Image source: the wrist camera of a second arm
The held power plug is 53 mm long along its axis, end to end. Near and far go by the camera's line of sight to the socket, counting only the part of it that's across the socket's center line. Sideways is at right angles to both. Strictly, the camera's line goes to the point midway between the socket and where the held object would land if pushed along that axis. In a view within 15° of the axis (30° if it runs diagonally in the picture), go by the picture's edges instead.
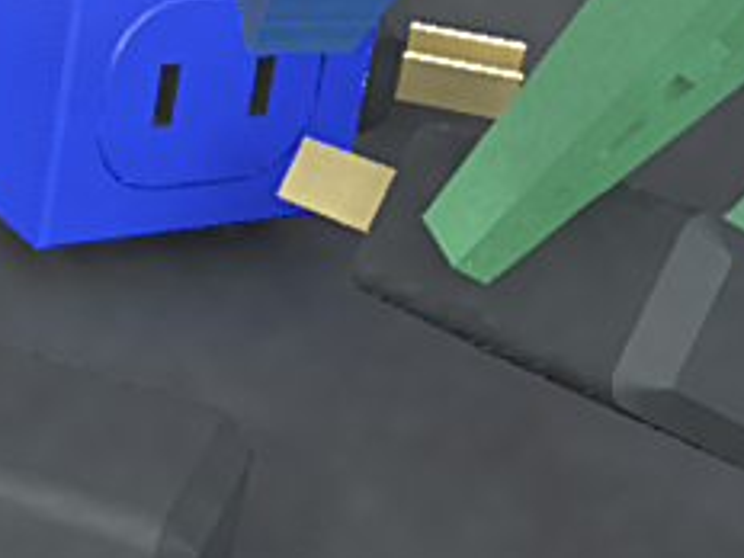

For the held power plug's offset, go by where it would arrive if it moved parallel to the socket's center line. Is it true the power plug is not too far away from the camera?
Yes
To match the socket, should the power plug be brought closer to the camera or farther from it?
Farther
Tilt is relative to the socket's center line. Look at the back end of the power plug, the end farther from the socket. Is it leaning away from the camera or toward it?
Toward it
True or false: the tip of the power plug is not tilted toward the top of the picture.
True
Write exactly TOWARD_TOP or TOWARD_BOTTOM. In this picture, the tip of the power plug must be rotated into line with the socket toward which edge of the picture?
TOWARD_TOP
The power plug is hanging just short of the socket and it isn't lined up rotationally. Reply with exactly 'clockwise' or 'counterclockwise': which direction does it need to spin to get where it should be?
counterclockwise
